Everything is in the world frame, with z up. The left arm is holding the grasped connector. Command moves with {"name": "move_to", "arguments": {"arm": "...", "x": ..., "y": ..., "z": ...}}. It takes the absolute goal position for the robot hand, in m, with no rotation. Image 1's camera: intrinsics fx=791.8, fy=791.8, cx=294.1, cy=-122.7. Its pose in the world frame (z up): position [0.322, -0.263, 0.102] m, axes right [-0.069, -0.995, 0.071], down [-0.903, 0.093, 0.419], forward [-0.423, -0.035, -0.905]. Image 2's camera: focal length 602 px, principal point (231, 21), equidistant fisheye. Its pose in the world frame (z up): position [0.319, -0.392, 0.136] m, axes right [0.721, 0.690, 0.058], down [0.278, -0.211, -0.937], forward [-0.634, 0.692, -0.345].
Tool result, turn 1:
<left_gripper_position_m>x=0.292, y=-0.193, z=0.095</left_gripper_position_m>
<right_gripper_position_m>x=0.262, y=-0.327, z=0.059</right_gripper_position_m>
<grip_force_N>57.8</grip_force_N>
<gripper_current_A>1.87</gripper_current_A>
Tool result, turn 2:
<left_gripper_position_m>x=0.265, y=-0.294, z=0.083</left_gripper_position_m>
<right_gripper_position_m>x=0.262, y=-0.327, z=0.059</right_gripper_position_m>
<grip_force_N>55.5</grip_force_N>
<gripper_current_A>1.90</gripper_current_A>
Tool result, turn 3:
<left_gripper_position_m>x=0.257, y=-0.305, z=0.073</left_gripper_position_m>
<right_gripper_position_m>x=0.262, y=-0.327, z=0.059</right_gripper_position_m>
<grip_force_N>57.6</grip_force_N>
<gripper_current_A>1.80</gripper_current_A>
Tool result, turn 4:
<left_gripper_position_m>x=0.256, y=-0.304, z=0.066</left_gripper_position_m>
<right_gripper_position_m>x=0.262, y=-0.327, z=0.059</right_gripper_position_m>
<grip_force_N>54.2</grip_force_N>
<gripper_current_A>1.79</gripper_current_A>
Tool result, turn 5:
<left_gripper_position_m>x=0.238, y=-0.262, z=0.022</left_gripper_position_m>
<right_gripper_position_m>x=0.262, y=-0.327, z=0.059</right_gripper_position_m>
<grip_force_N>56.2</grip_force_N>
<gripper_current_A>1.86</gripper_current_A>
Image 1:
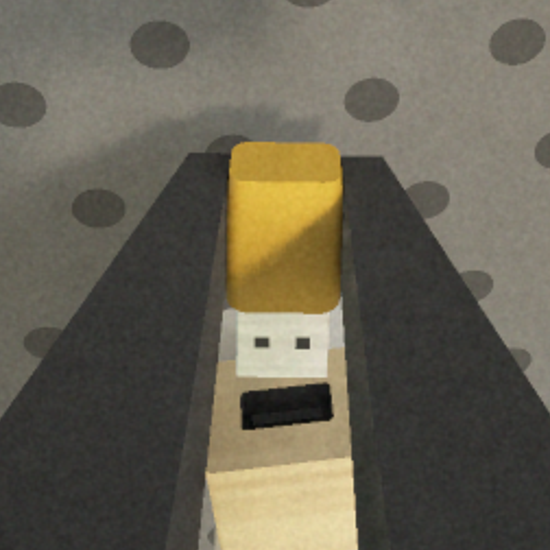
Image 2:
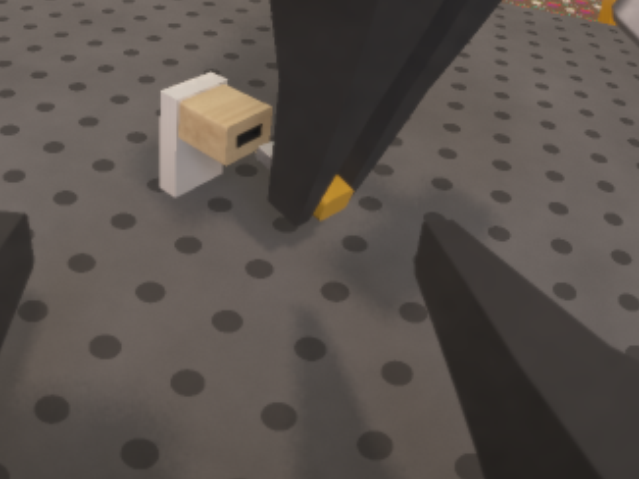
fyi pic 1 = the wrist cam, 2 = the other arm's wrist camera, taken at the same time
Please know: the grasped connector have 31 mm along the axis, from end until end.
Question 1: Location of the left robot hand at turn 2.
x=0.265, y=-0.294, z=0.083
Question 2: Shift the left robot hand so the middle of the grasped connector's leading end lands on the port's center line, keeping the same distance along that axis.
{"name": "move_to", "arguments": {"arm": "left", "x": 0.238, "y": -0.262, "z": 0.022}}
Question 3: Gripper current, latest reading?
1.86 A
